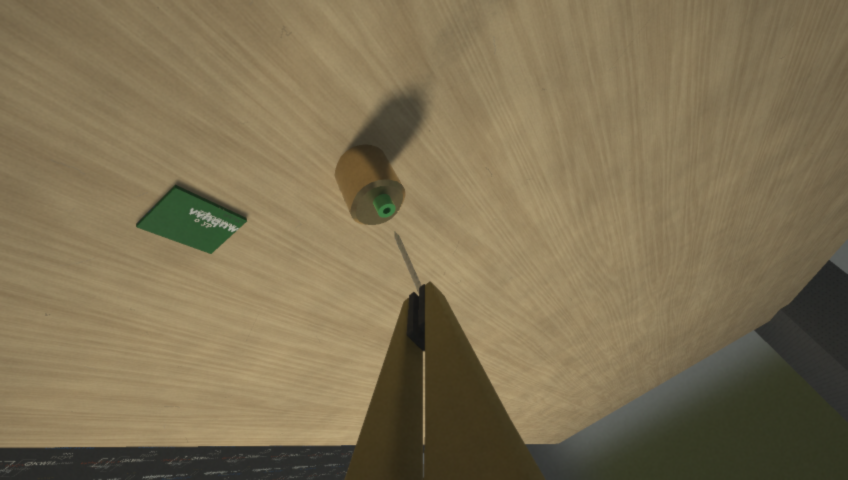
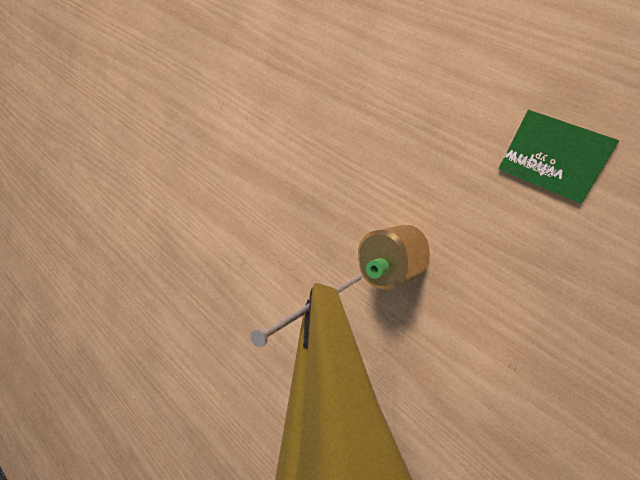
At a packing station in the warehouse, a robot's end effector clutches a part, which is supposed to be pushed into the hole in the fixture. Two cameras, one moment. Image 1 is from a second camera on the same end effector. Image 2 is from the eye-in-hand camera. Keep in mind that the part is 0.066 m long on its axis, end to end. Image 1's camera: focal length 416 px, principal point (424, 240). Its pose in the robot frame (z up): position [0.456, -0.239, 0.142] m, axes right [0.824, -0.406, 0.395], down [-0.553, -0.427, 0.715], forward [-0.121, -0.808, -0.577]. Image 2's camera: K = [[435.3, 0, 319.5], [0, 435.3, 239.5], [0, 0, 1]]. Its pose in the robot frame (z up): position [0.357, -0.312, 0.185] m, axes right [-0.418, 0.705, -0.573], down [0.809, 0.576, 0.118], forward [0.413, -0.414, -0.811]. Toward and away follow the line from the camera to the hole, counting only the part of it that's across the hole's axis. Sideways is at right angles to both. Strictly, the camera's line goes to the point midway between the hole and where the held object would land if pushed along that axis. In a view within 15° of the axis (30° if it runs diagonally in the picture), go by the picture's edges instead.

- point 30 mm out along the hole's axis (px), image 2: (333, 284)
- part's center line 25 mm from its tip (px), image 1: (415, 279)

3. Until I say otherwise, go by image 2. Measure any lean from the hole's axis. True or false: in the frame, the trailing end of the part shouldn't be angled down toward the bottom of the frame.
True

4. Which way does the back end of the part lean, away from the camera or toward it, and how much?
Toward the camera, 4 degrees.

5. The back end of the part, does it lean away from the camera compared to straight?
No
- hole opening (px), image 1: (386, 210)
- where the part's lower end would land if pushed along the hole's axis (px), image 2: (377, 269)
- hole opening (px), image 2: (374, 269)
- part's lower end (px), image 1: (394, 231)
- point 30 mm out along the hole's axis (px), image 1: (415, 267)
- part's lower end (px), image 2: (362, 275)

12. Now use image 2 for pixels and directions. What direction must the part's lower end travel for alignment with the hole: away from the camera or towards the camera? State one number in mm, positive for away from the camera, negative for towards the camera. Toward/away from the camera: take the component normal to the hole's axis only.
1.3

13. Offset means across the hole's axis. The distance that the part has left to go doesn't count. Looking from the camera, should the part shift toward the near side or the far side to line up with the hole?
Far side
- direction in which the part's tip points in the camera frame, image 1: [-0.33, -0.67, 0.66]
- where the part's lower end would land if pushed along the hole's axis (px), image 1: (384, 210)
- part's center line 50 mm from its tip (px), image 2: (291, 318)
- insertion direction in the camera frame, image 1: [-0.40, -0.71, 0.58]
